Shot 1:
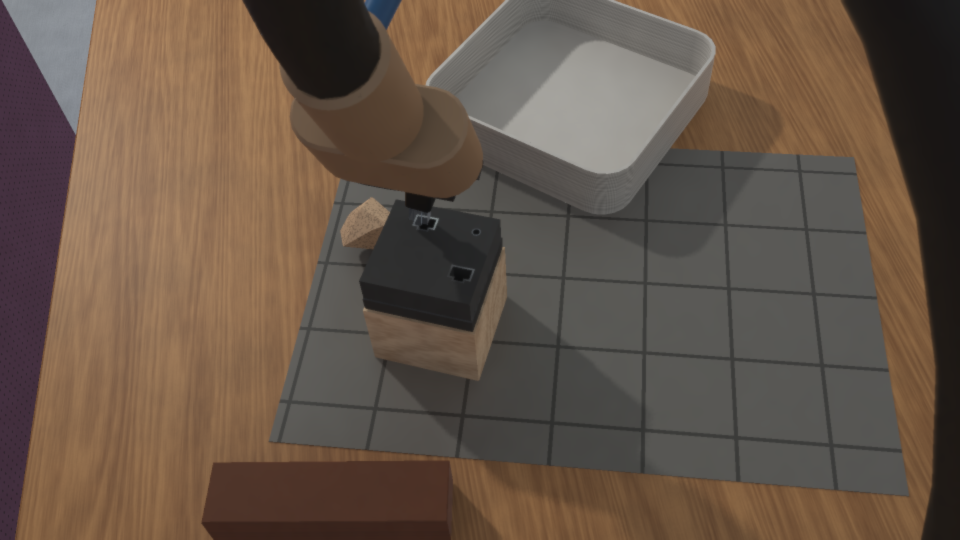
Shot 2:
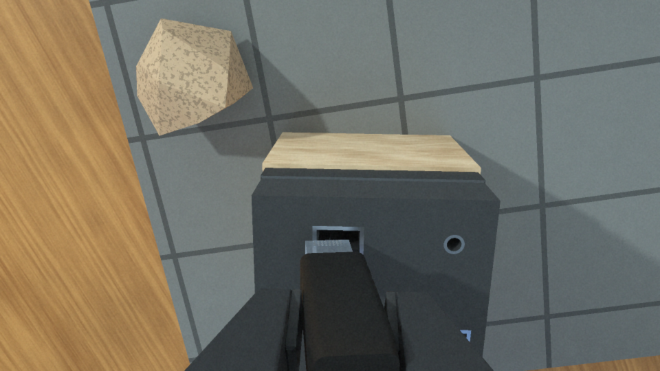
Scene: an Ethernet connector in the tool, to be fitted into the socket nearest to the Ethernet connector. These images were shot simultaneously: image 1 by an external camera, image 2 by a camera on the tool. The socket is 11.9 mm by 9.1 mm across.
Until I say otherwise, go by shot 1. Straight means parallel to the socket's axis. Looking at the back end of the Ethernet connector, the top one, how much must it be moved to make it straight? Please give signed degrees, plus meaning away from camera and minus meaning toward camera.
+3°

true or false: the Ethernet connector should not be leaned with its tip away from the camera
true

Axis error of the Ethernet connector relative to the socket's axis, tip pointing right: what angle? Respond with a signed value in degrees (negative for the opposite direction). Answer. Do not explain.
-7

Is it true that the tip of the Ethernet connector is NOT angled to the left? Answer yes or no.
no

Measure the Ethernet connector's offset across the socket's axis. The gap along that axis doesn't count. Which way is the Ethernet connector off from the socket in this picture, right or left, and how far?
Left, 3 mm

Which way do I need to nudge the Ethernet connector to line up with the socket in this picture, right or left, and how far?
Right, 3 mm
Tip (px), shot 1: (419, 218)
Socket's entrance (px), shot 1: (425, 222)
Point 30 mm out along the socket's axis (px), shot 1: (420, 188)
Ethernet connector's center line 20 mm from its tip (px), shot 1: (420, 197)
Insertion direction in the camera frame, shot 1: [0.05, 0.60, 0.80]
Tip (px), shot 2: (326, 251)
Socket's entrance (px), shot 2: (338, 241)
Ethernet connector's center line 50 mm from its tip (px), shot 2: (351, 365)
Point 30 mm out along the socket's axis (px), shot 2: (335, 294)
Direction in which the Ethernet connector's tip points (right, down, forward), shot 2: [-0.10, -0.29, 0.95]
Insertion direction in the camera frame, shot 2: [0.02, -0.30, 0.95]
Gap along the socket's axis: 4 mm
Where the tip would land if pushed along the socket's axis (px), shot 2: (327, 245)
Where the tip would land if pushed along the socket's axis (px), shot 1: (420, 222)
